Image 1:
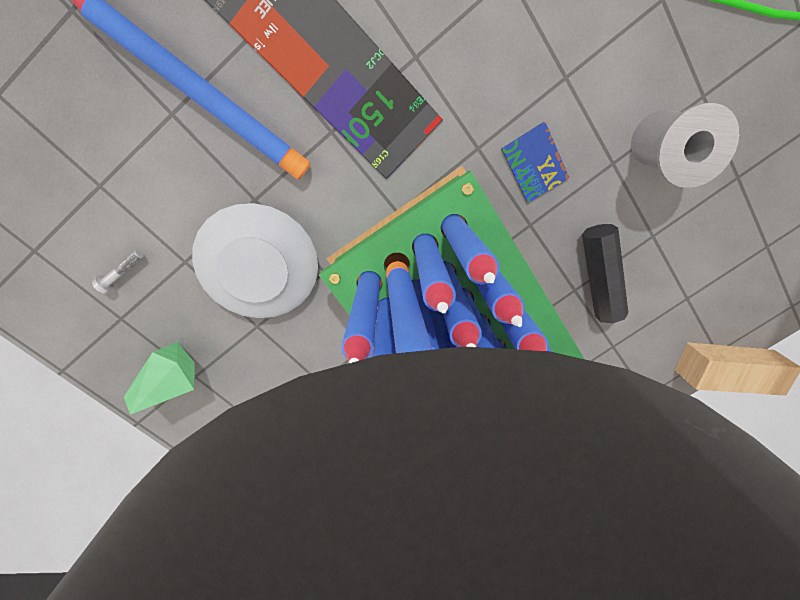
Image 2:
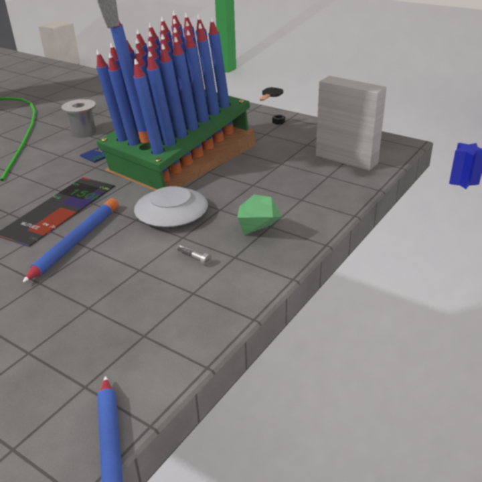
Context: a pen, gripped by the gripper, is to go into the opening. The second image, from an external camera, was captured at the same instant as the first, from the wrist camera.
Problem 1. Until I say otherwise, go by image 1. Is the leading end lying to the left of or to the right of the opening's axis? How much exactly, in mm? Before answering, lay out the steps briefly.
Leading end at (397, 271), opening at (396, 265)
Gap along the axis ≈ 5.2 mm
Pushed straight in, it lands at (397, 269)
Its miss has a component of 0.3 px right
Scale that way ≈ 2.13 px/mm
Offset = 0.3 / 2.13 = 0.1 mm
Answer: Right, 0.1 mm
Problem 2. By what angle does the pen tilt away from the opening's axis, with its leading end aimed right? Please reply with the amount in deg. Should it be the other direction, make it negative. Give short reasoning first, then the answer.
Leading end at (397, 271)
50 mm back along its center line: (405, 308)
If it were straight, that would be at (397, 309)
The difference has a component of 7.3 px right
At about 2.81 px/mm, that's 7.3 / 2.81 = 2.6 mm
Its tail end leans asin(2.6 / 50) = 3° that way, so its leading end points left
Answer: -3
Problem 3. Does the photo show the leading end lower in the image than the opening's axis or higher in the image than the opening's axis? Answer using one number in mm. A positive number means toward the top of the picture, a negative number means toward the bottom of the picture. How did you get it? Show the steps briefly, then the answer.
Leading end at (397, 271), opening at (396, 265)
Gap along the axis ≈ 5.2 mm
Pushed straight in, it lands at (397, 269)
Its miss has a component of 3.7 px toward the bottom of the picture
Scale that way ≈ 2.07 px/mm
Offset = 3.7 / 2.07 = 1.8 mm
Answer: -1.8
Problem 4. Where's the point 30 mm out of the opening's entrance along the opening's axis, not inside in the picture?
(397, 283)
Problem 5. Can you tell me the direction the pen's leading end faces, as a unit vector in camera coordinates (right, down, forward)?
[-0.06, -0.32, 0.95]
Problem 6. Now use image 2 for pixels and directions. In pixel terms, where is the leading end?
(146, 141)
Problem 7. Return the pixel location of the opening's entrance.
(145, 146)
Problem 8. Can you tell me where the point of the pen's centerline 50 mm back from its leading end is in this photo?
(133, 89)
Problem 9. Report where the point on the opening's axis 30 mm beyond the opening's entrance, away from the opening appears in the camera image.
(138, 117)
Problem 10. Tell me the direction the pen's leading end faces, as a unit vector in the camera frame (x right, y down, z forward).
[0.14, 0.78, 0.61]
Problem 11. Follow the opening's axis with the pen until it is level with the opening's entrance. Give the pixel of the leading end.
(147, 146)
